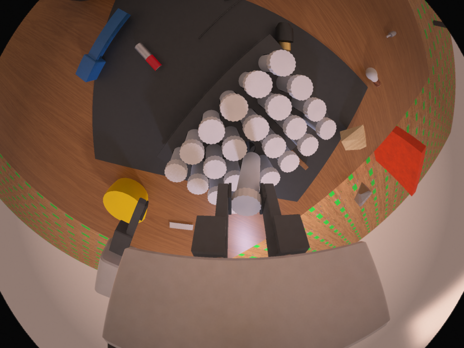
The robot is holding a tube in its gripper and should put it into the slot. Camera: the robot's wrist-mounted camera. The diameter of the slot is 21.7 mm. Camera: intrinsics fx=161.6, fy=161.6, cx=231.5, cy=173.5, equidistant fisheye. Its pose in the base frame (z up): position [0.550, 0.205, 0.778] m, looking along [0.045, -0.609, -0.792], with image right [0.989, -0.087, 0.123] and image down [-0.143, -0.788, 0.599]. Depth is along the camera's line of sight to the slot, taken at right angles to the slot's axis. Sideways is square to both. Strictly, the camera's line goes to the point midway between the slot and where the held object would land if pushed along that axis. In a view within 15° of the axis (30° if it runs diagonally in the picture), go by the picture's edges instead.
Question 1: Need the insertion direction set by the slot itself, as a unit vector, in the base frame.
[0.00, 0.00, -1.00]
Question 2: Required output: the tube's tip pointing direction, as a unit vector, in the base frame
[0.28, -0.02, -0.96]
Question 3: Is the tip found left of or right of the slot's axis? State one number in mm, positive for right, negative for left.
0.3
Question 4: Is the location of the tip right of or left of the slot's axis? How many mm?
0.3 mm right
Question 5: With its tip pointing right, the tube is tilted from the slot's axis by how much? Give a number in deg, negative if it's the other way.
15
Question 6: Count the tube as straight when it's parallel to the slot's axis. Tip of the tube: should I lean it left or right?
Left.
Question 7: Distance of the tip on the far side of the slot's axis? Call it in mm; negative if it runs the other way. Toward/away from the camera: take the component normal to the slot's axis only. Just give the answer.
-0.6
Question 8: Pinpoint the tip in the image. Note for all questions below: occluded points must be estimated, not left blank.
(251, 159)
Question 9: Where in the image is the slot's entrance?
(247, 149)
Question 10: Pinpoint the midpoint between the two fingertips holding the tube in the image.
(245, 192)
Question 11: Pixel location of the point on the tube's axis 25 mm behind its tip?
(250, 172)
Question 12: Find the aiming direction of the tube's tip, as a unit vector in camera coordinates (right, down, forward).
[0.16, -0.60, 0.79]
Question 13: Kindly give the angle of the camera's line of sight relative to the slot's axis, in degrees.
31
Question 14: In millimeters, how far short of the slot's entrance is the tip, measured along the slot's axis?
25.5 mm
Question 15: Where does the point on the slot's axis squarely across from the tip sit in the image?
(251, 159)
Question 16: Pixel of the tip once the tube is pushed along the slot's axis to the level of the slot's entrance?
(247, 148)
